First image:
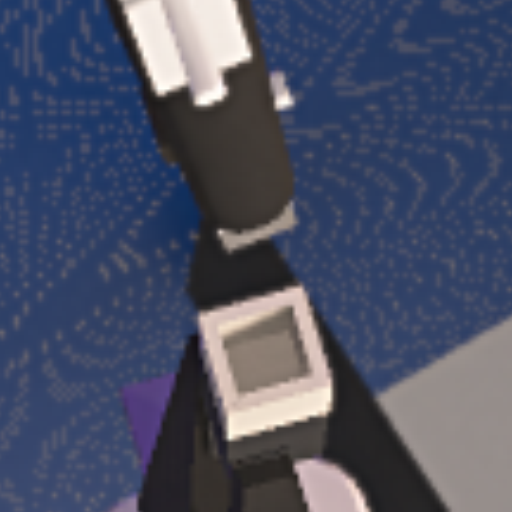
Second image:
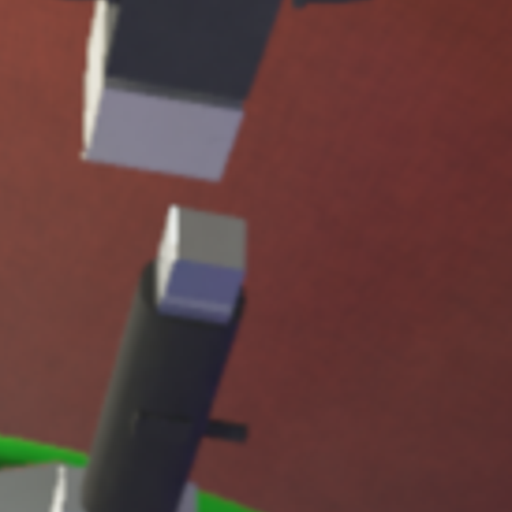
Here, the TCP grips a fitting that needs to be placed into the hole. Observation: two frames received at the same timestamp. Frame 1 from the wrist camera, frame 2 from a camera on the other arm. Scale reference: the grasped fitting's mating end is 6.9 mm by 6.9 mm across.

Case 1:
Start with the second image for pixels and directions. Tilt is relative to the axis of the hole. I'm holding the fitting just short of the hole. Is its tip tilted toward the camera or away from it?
Away from the camera.

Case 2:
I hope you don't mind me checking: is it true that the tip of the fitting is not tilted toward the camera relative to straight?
Yes

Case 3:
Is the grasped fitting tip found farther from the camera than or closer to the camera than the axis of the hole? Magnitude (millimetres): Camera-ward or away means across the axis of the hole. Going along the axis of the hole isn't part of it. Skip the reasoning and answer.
2.6 mm farther

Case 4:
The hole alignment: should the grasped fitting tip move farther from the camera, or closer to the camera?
closer
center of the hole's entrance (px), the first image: (264, 349)
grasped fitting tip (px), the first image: (251, 207)
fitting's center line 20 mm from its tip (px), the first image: (218, 112)
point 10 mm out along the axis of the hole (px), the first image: (266, 311)
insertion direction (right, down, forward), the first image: [0.10, 0.20, 0.98]
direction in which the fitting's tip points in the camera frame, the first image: [0.25, 0.15, 0.96]
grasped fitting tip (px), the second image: (209, 238)
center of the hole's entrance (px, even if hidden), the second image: (154, 115)
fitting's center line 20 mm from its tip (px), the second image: (166, 378)
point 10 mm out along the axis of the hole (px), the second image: (132, 193)
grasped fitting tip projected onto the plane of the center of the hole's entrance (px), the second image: (251, 124)
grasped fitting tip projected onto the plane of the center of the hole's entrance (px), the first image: (249, 274)

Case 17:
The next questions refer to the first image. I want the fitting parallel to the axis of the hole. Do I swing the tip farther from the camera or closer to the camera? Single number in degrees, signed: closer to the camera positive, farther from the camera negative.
3

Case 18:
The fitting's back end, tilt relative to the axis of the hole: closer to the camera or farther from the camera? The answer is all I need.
closer

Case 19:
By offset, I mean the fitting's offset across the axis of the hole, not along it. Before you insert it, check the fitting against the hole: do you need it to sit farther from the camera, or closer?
Closer

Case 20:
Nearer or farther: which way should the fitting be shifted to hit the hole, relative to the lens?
Nearer

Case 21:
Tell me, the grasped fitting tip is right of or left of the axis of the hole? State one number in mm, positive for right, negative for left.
-1.8

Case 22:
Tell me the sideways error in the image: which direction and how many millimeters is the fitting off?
Left, 1.8 mm
